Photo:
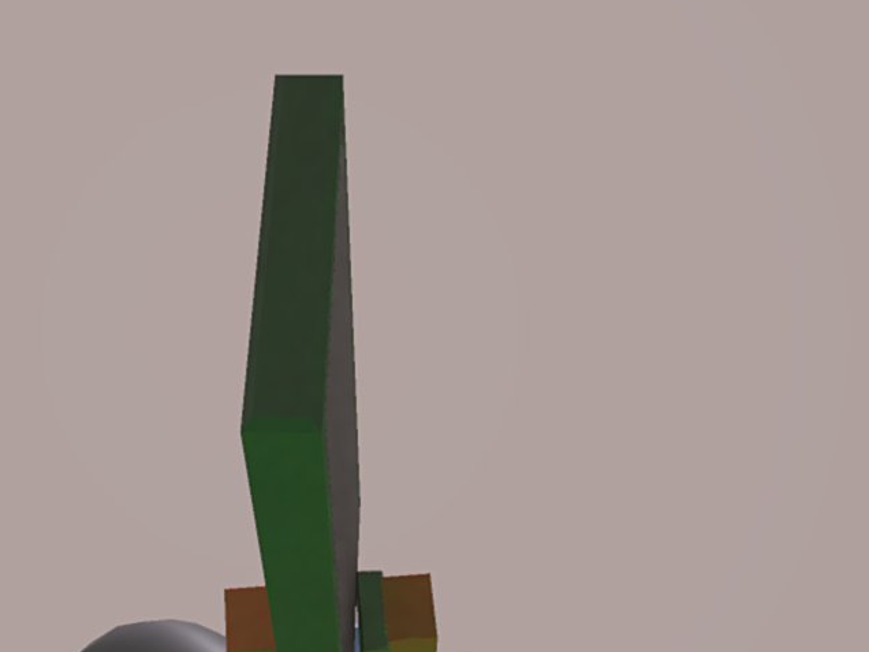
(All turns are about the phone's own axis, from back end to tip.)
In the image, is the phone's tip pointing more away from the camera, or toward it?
toward

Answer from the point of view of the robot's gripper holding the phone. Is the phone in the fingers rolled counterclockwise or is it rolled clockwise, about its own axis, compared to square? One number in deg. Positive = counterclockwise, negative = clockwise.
7

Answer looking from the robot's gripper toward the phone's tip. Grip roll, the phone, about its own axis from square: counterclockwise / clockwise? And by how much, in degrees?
counterclockwise, 7 degrees

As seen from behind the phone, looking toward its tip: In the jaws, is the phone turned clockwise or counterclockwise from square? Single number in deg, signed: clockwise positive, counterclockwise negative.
-7
